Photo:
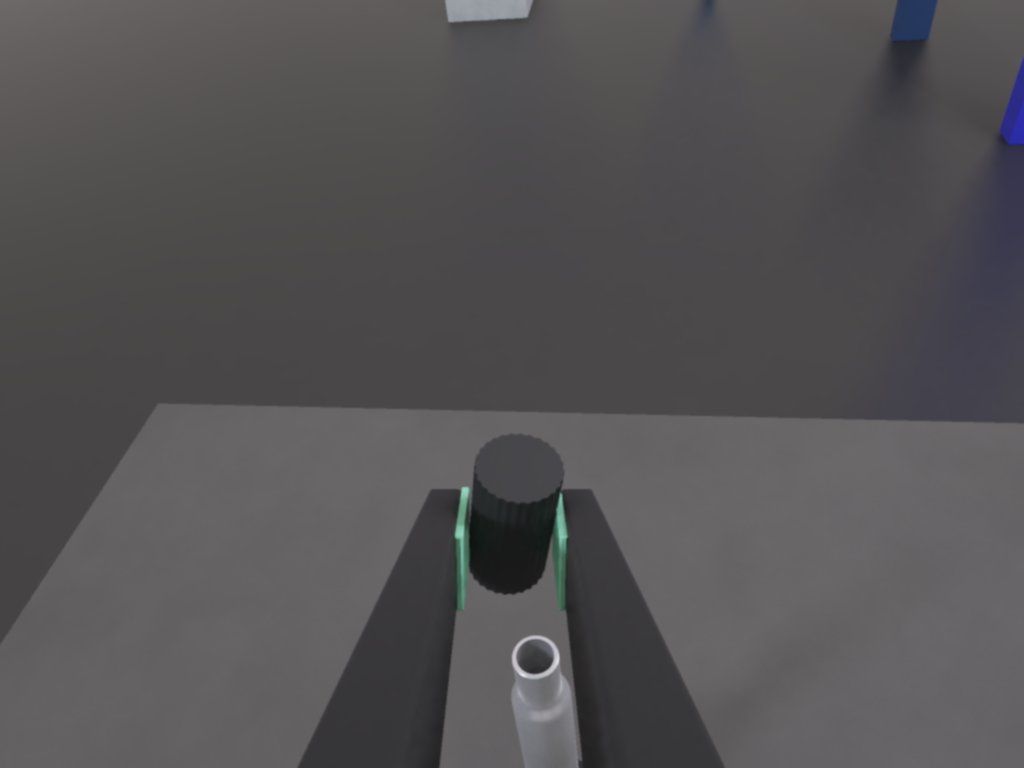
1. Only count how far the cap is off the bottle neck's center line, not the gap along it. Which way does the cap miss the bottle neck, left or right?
left
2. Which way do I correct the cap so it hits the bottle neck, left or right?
right
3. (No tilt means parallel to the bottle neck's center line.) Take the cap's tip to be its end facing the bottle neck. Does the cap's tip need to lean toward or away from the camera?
It needs to lean toward the camera.
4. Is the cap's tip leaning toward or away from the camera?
It's leaning away from the camera.
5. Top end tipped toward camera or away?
toward
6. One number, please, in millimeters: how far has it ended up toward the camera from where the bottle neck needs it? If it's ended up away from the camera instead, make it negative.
-3 mm
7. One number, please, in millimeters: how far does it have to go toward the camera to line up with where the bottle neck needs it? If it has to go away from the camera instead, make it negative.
+3 mm
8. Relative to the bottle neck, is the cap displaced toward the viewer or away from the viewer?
Away from the viewer
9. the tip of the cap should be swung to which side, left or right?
right
